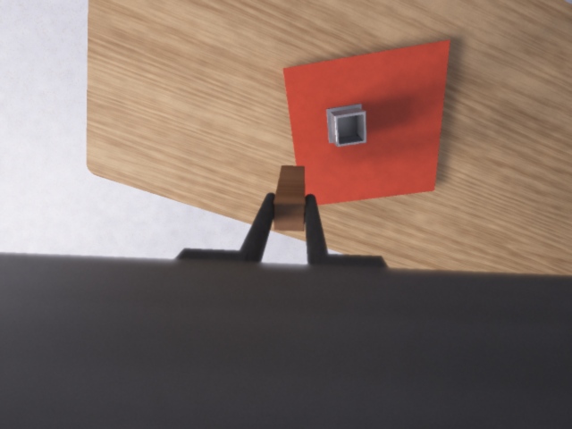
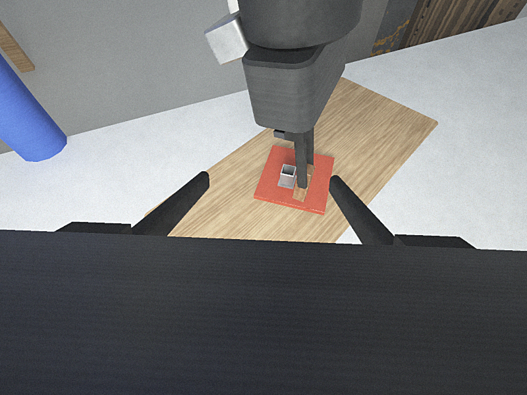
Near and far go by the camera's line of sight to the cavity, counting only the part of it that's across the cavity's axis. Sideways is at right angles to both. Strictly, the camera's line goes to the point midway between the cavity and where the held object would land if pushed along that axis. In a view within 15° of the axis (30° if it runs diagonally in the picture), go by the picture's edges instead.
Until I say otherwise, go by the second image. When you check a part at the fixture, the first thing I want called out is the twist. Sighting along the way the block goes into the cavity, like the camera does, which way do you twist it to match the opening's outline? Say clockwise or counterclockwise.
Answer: counterclockwise
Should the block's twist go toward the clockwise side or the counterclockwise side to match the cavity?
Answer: counterclockwise
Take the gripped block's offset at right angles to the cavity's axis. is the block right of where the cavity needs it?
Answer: yes
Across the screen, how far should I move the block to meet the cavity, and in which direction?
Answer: 19.2 mm to the left
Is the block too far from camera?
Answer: No
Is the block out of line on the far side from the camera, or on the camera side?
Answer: On the camera side, 40.0 mm.
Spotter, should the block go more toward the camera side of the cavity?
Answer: No
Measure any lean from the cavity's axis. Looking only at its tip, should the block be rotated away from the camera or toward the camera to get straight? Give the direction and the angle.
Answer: Toward the camera, 2°
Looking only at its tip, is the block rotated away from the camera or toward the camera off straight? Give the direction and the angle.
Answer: Away from the camera, 2°
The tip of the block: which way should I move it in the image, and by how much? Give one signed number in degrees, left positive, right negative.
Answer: -2°
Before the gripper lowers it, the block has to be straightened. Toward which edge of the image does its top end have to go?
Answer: Left
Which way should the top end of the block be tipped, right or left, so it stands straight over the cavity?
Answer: It should be tipped left.
